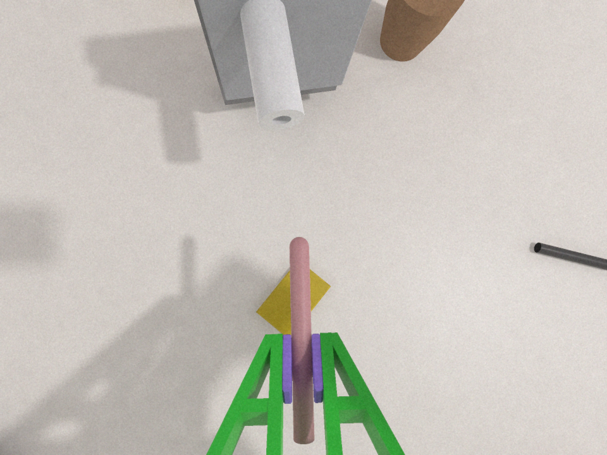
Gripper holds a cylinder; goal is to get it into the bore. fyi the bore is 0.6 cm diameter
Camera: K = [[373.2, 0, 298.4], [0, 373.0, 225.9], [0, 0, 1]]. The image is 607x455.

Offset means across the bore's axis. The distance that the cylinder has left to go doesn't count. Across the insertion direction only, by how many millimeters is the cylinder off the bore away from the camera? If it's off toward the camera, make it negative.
-2.4 mm
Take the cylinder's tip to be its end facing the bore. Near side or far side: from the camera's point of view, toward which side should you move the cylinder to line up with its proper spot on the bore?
Far side
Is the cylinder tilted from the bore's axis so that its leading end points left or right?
Right
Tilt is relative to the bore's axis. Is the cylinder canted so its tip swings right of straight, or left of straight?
Right
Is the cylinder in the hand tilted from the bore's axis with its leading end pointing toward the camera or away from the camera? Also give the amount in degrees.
Away, 1 degree
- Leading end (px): (298, 237)
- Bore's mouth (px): (281, 120)
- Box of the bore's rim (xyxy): [271, 115, 291, 124]
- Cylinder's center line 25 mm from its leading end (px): (301, 327)
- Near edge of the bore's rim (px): (280, 116)
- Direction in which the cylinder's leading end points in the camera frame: [-0.02, -0.99, 0.13]
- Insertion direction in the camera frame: [-0.17, -0.98, 0.11]
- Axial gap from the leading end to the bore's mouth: 0.0359 m
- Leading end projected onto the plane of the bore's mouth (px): (278, 117)
